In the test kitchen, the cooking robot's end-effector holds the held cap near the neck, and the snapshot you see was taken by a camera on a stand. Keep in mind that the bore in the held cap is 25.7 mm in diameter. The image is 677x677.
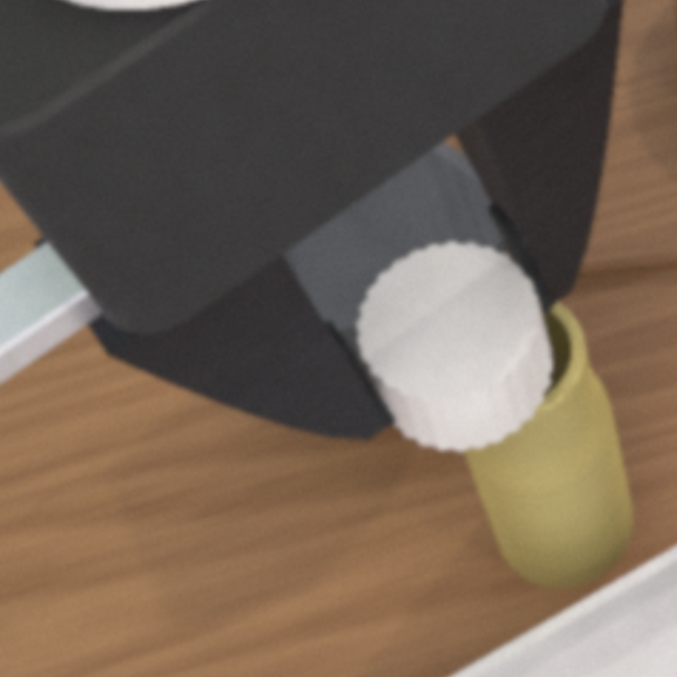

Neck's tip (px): x=515, y=352
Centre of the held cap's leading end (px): x=464, y=371
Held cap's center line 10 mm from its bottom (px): x=455, y=342
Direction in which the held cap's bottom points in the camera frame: [0.06, 0.58, 0.81]
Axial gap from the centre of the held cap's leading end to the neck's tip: 6.4 mm
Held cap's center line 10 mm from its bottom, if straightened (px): x=456, y=346
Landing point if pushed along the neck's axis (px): x=469, y=387
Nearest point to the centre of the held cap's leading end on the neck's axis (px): x=511, y=337
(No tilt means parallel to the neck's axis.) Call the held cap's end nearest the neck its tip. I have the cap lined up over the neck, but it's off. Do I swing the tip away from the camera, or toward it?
Away from the camera.
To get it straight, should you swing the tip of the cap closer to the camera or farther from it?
farther
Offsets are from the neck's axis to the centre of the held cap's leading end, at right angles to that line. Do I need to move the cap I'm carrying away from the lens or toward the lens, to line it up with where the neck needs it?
I need to move it away from the lens.
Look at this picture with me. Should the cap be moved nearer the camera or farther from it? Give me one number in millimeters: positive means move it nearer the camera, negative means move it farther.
-3.6 mm
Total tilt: 4 degrees
